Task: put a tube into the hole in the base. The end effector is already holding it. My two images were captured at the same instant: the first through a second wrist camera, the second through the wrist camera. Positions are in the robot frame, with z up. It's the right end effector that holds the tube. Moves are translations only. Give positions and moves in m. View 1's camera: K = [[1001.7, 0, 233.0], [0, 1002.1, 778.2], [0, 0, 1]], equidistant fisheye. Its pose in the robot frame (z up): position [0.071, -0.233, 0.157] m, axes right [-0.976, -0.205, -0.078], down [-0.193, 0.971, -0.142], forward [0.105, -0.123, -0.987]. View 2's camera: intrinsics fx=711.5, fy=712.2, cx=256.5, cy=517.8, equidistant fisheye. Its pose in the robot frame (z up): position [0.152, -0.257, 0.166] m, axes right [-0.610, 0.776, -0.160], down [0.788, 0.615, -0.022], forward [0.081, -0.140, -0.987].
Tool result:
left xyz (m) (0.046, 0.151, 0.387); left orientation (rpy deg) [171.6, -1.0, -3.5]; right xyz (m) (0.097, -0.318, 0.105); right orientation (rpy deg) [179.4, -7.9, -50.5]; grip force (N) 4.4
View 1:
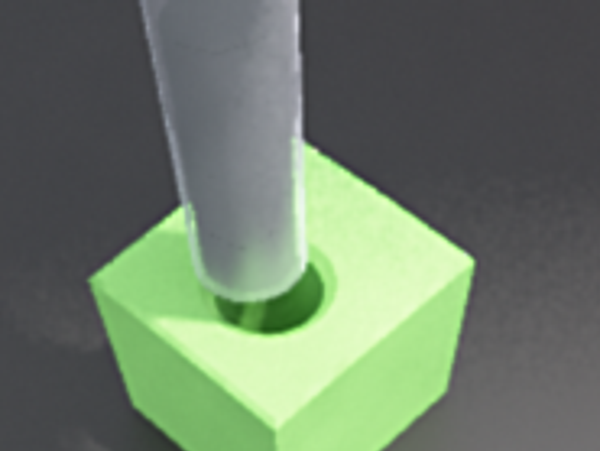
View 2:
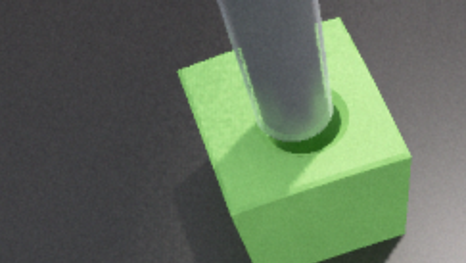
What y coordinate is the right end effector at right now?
-0.318 m

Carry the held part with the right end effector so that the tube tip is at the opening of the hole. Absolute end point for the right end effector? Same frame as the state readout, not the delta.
(0.095, -0.318, 0.100)

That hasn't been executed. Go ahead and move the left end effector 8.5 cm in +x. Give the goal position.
(0.131, 0.151, 0.387)
